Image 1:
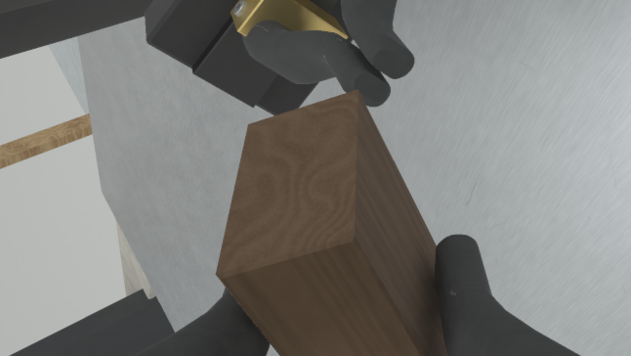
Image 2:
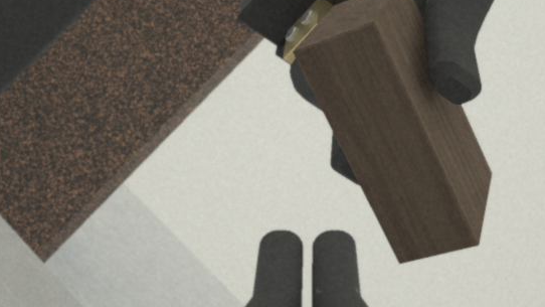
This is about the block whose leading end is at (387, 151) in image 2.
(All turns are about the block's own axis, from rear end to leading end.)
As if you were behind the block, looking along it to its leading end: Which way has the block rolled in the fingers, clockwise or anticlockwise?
Anticlockwise
